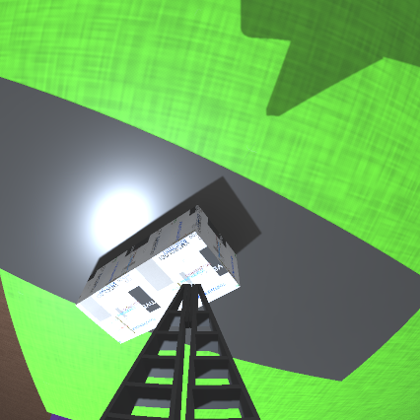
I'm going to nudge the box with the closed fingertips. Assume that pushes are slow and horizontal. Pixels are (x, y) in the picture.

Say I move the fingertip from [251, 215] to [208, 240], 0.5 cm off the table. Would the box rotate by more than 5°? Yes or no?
No
